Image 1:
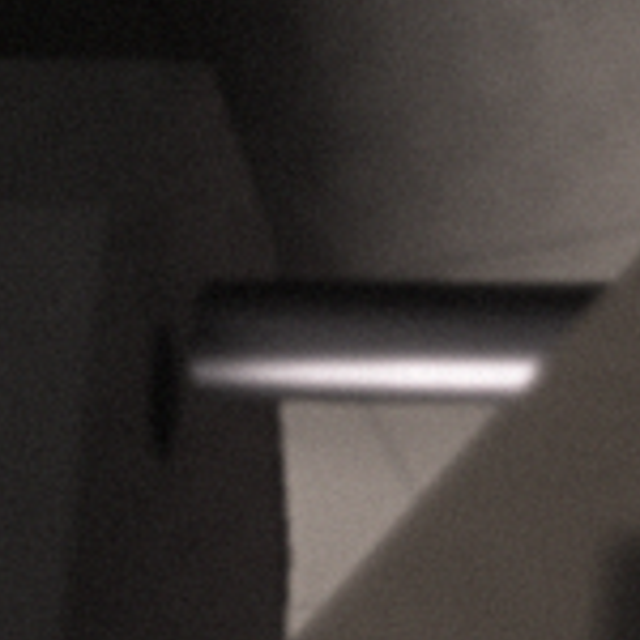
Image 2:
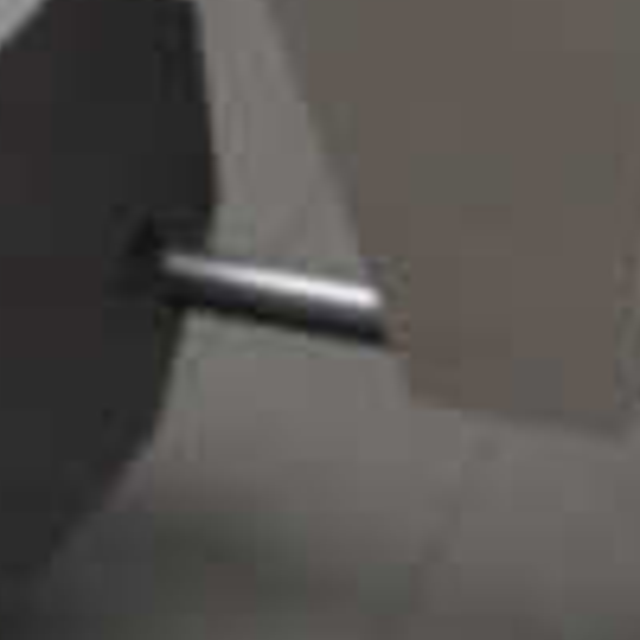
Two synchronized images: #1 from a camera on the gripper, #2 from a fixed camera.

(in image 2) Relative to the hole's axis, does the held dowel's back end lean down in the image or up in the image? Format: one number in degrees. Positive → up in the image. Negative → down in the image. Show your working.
Tip at (175,277)
10 mm back along its center line: (288,298)
If it were straight, that would be at (283,308)
The difference has a component of 11.7 px up in the image
At about 12.33 px/mm, that's 11.7 / 12.33 = 0.9 mm
Its back end leans asin(0.9 / 10) = 5° that way, so its tip points down in the image
Answer: 5
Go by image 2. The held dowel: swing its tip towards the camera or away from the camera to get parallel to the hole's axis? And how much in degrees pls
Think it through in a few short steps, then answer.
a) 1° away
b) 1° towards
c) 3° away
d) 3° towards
If it were straight, the held dowel would be seen about 64° from end-on
It's seen about 67° from end-on
Its back end leans 67 - 64 = 3° away from the camera, so its tip points towards the camera
Answer: c
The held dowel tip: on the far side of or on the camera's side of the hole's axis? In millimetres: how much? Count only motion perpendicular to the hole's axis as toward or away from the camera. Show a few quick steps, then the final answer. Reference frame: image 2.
Image 2: tip at (175,277), hole at (141,263)
Image 1: tip at (210,339), hole at (165,389)
Let g be the gap along the axis, d the offset away from image 2's camera, and s the offset downward in image 2
s ≈ 0.3 mm
In image 2 it looks 3.0 mm out along the axis: 0.9 g + 0.45 d = 3.0
In image 1 it looks -2.2 mm across the axis (down is positive): -0.89 d - 0.45 s = -2.2
Solving: g = 2.2 mm, d = 2.3 mm
Answer: far side, 2.3 mm
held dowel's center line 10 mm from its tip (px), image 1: (427,341)
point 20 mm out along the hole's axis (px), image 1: (608,399)
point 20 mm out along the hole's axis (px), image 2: (359,327)
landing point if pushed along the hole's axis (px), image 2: (152,270)
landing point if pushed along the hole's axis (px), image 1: (162,338)
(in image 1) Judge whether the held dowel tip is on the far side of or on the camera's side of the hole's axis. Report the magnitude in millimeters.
camera's side, 0.8 mm
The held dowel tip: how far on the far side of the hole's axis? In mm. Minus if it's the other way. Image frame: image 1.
-0.8
